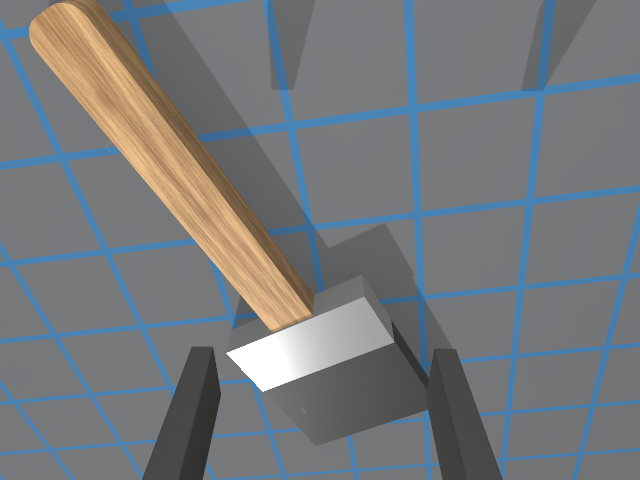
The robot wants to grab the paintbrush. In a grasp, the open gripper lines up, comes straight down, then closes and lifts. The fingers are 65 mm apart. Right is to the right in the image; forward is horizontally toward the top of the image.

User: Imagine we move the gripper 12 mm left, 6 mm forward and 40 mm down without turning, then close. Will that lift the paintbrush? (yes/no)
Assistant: yes

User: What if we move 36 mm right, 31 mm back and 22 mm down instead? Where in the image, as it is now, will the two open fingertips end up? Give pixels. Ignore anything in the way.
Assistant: (332, 383) and (504, 384)

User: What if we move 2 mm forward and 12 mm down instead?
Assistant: (223, 338) and (423, 340)

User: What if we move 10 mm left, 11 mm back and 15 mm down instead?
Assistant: (199, 361) and (388, 363)

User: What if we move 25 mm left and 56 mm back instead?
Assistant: (168, 474) and (344, 475)
